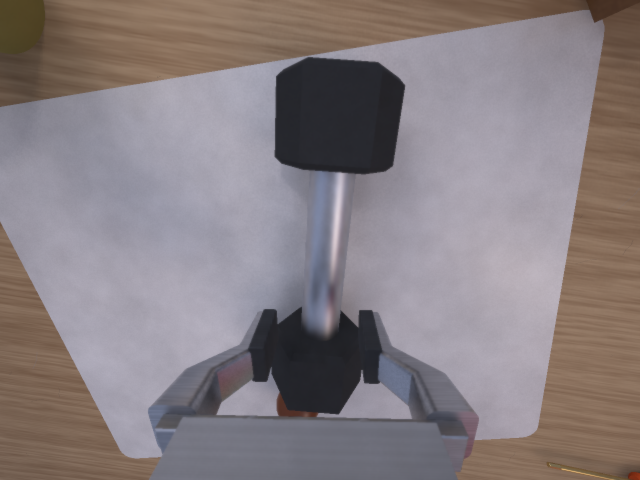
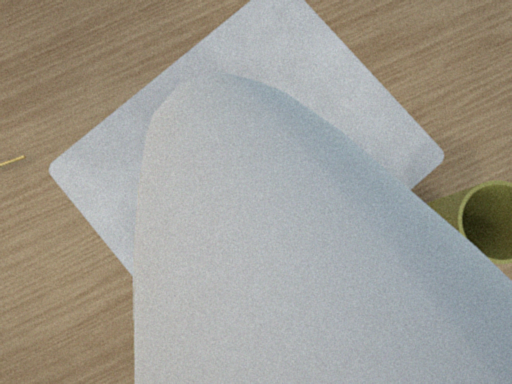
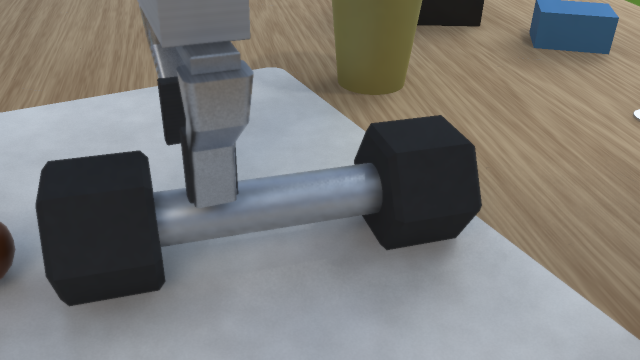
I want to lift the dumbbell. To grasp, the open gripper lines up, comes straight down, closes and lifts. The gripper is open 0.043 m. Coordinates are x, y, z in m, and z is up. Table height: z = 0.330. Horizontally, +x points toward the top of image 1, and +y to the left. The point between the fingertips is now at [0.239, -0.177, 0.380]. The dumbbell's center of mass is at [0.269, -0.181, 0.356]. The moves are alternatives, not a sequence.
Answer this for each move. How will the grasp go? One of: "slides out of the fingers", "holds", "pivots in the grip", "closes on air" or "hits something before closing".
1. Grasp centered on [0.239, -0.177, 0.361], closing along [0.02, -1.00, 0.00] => slides out of the fingers
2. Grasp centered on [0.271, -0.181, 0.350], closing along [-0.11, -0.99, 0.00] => holds
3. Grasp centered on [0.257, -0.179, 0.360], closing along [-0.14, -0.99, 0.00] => slides out of the fingers
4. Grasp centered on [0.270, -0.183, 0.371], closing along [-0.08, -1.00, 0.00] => closes on air
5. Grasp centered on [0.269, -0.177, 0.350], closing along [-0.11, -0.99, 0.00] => holds
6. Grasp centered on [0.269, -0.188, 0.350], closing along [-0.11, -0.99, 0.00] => holds
